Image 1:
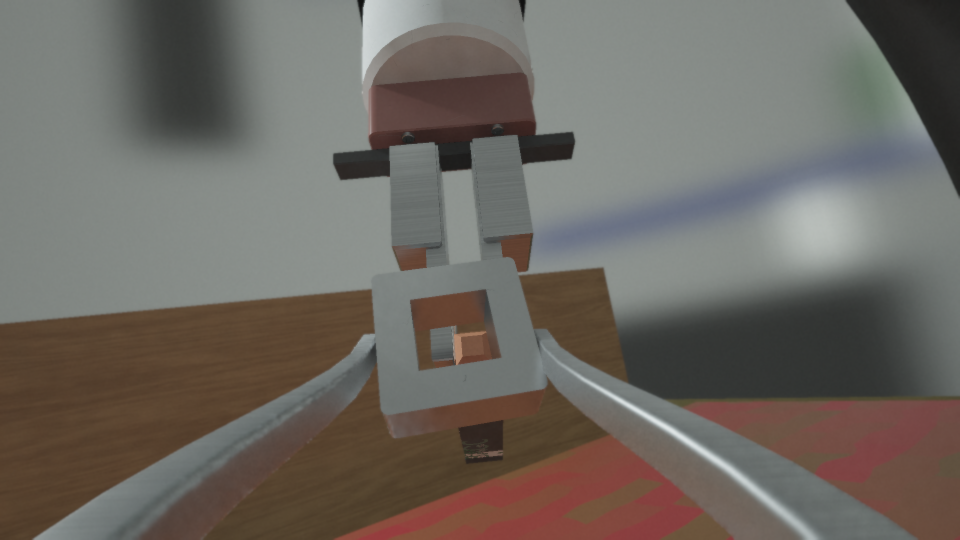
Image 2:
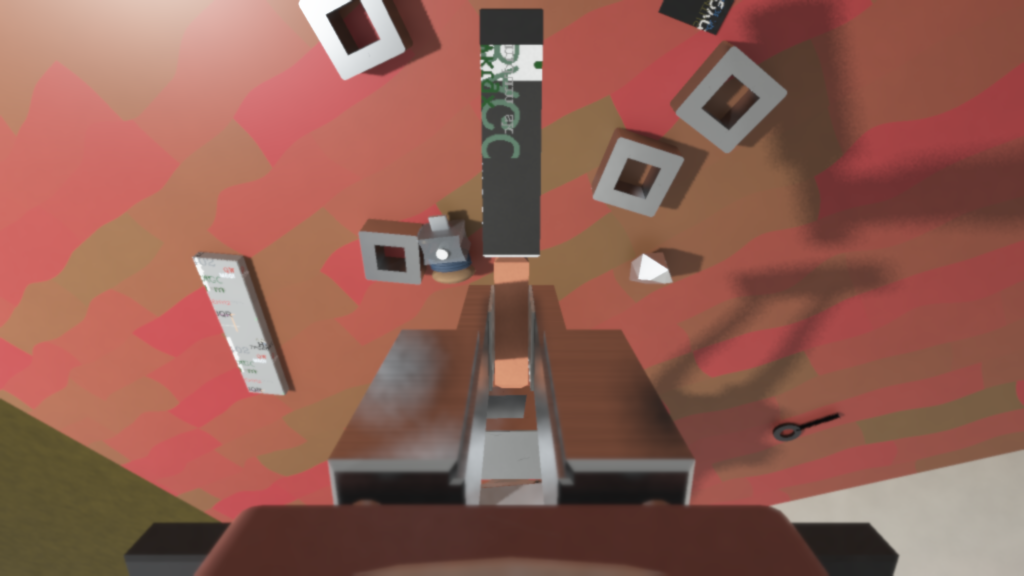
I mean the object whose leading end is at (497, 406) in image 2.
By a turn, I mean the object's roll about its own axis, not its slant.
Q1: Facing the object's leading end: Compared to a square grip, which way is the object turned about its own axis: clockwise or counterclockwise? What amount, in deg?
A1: 8 degrees clockwise

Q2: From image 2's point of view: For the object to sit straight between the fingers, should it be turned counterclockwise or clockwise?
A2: Counterclockwise

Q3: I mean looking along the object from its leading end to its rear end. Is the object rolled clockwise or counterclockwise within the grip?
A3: Clockwise

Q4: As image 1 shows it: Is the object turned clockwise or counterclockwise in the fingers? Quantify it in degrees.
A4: 8 degrees counterclockwise
